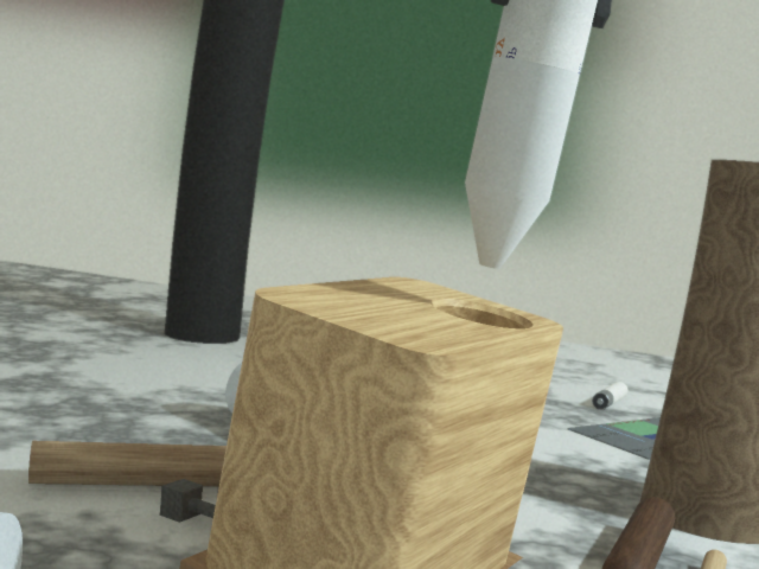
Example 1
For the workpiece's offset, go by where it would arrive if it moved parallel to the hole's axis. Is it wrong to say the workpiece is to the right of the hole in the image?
Yes
